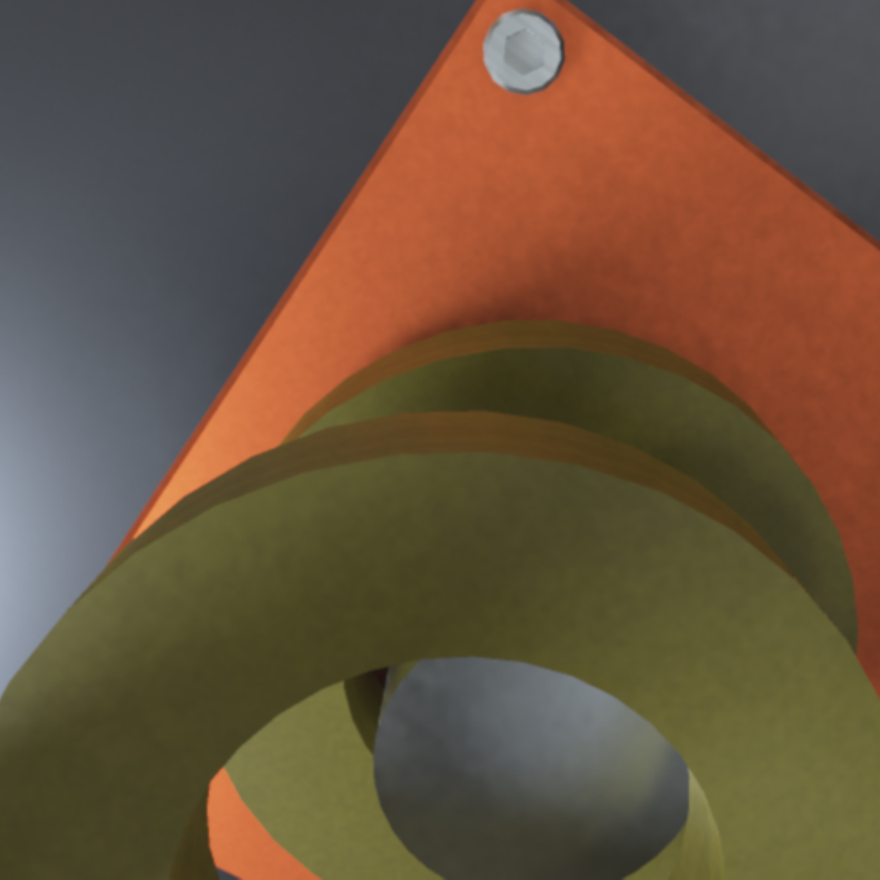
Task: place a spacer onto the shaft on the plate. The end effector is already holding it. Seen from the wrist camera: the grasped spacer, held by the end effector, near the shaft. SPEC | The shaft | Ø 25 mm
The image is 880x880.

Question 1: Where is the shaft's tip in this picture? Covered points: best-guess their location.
[543, 762]
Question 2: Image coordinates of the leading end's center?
[455, 811]
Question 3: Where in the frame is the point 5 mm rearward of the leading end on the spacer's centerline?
[455, 855]
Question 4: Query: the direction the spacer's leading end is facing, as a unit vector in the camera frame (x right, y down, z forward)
[-0.13, -0.21, 0.97]
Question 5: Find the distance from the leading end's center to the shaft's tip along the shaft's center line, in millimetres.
5.2
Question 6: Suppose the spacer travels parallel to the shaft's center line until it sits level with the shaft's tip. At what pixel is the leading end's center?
[458, 765]
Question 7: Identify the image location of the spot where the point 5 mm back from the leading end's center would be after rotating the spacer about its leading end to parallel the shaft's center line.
[452, 861]
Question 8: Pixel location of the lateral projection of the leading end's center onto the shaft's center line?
[546, 807]
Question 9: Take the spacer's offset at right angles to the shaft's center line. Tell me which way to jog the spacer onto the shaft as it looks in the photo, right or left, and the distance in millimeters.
Right, 6.3 millimeters
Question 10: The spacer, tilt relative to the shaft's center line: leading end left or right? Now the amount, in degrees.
2° left
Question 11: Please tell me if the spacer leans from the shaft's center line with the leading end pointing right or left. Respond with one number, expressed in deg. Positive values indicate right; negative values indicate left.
-2
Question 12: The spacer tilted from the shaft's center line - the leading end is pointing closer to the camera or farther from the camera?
farther
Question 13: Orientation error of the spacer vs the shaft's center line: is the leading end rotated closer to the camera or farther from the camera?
farther
